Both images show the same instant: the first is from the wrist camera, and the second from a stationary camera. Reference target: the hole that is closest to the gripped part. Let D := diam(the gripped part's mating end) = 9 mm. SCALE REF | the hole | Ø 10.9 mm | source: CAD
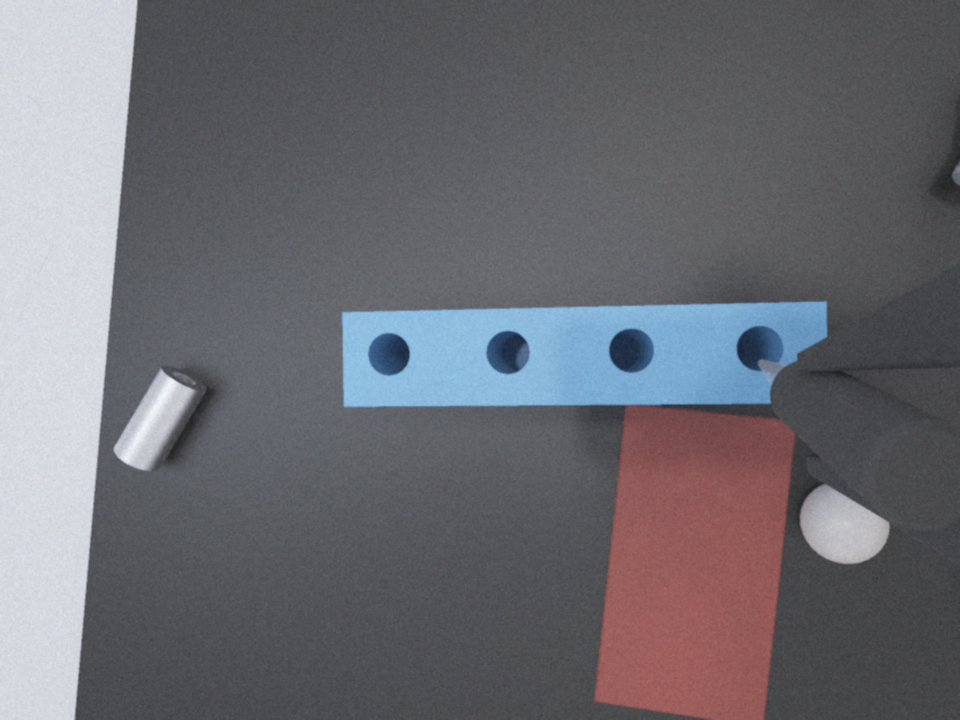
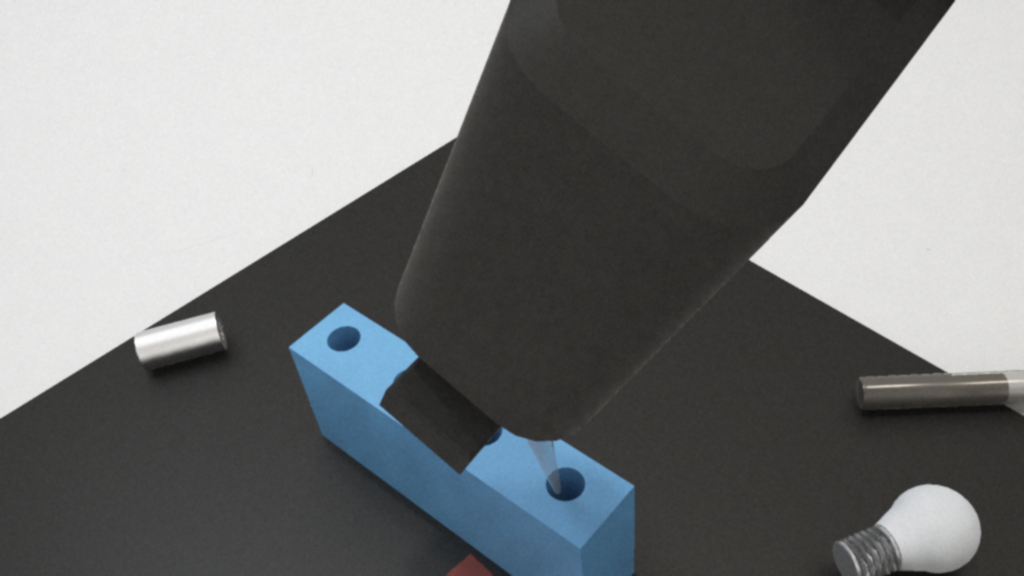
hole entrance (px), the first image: (759, 348)
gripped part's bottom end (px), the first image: (761, 363)
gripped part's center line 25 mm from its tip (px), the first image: (785, 379)
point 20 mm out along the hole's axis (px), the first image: (782, 347)
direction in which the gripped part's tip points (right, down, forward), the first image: [0.16, -0.13, 0.98]
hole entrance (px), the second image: (565, 484)
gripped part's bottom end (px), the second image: (557, 490)
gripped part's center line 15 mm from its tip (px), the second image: (548, 462)
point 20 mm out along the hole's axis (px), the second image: (561, 441)
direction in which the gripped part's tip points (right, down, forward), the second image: [0.20, 0.64, 0.74]
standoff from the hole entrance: 1 mm
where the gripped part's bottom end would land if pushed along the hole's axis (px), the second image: (558, 493)
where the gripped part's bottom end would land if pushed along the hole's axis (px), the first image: (760, 363)
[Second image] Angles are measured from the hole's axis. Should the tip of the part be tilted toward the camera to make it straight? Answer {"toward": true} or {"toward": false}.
{"toward": true}
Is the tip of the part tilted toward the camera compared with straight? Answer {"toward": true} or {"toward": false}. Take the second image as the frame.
{"toward": false}
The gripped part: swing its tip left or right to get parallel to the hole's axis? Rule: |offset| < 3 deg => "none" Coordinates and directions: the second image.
left
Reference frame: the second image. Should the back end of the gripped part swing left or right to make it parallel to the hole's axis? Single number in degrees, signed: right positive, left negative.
6.8
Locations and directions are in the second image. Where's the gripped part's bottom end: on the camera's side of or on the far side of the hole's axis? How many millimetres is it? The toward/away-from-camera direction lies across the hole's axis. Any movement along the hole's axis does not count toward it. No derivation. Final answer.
3 mm to the camera's side
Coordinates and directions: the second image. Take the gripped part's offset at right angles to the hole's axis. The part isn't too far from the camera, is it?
No, it isn't.
